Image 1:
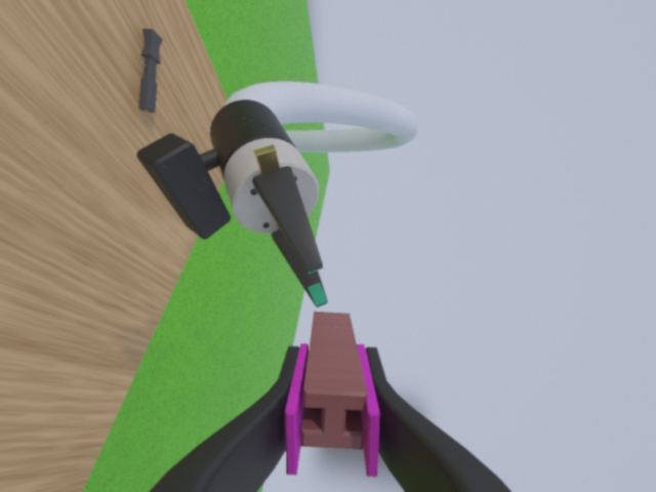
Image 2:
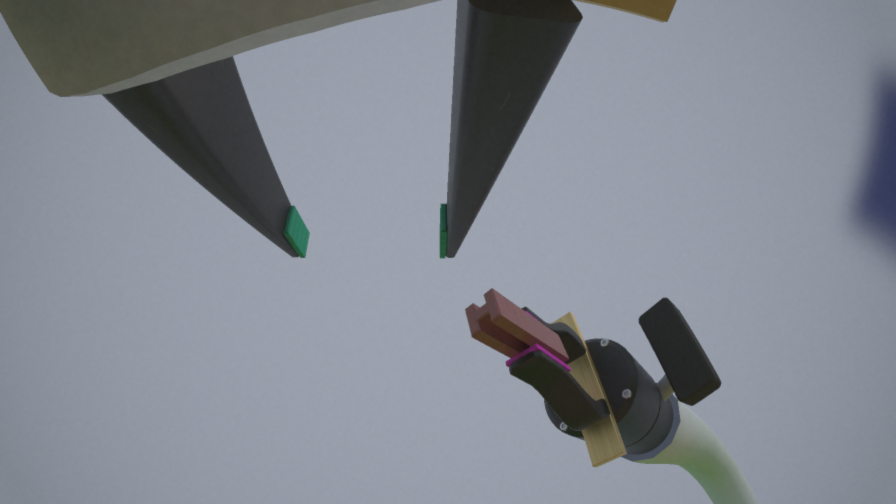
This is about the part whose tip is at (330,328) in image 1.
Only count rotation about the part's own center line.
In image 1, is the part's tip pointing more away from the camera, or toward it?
away
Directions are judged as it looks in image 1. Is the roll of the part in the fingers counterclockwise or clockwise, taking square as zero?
clockwise
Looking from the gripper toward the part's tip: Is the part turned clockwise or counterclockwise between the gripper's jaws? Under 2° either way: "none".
clockwise
